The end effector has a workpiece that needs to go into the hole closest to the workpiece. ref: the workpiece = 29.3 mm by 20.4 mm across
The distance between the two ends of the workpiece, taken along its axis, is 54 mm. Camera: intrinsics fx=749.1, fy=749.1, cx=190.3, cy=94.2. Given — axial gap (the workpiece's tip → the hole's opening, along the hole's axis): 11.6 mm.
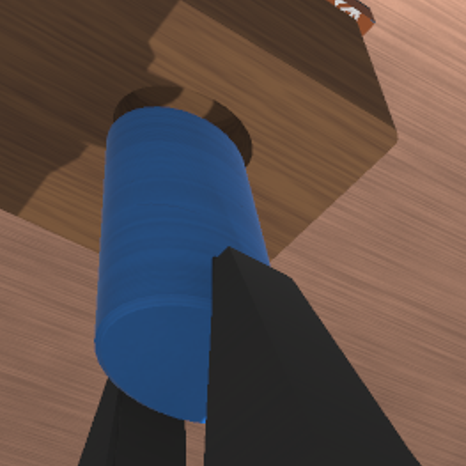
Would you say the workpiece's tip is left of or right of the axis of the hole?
Left
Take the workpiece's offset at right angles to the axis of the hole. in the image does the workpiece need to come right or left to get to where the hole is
right
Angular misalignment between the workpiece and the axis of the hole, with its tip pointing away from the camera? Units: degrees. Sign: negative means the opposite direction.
9
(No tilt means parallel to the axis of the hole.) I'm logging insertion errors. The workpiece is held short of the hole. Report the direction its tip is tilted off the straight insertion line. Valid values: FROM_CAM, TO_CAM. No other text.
FROM_CAM
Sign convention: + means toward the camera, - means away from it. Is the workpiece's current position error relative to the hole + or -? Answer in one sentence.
The error is +.
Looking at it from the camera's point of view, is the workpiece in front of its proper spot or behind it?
front
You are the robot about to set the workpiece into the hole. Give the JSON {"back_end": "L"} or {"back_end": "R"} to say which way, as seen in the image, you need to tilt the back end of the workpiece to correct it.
{"back_end": "L"}
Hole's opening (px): (183, 137)
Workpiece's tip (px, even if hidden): (176, 157)
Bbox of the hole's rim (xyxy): [113, 85, 252, 183]
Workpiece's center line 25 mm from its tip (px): (185, 235)
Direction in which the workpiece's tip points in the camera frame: [-0.07, -0.44, 0.90]
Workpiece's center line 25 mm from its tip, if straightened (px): (173, 253)
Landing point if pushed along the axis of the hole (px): (177, 121)
